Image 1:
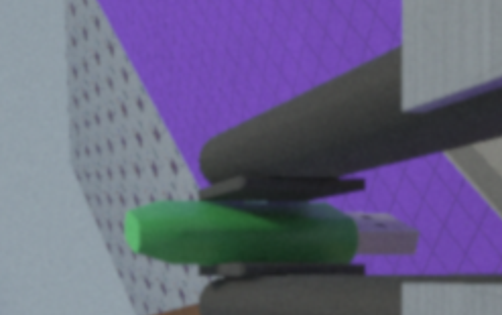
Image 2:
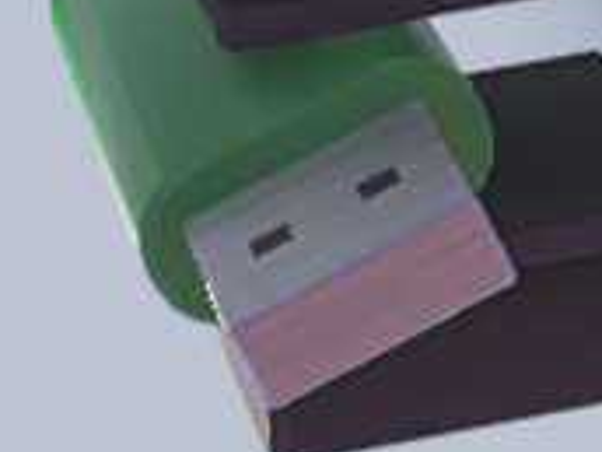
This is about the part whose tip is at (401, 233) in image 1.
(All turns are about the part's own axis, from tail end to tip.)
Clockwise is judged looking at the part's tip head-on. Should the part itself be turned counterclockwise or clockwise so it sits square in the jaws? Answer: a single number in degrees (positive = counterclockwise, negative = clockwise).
-19.2
